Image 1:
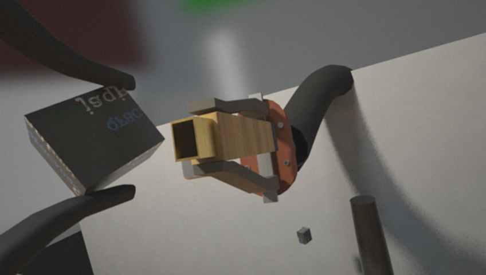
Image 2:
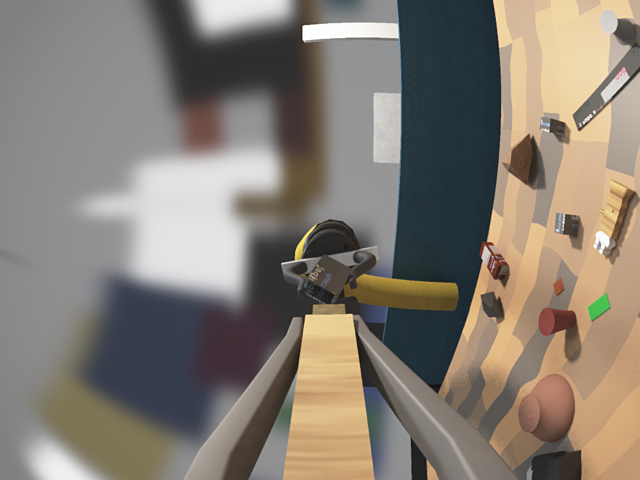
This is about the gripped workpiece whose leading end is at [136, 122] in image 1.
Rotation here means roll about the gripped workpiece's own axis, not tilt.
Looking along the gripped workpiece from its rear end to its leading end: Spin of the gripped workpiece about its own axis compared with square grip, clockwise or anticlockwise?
Anticlockwise
